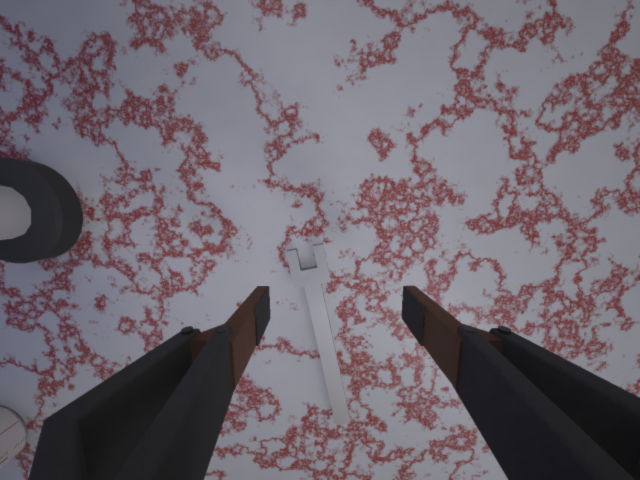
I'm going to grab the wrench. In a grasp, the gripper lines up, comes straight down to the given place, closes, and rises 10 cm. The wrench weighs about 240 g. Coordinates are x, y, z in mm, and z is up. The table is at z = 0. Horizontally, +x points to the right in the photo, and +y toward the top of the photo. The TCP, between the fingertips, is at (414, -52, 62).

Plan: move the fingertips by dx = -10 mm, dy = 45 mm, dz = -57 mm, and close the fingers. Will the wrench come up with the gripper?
No

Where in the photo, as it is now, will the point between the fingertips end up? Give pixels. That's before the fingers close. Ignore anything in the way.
(321, 227)

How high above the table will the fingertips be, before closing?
5 mm

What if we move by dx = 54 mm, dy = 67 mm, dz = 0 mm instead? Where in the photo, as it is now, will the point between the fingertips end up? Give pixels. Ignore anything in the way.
(420, 204)

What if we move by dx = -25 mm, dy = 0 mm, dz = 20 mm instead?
(297, 316)

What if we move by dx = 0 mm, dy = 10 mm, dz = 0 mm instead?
(336, 288)
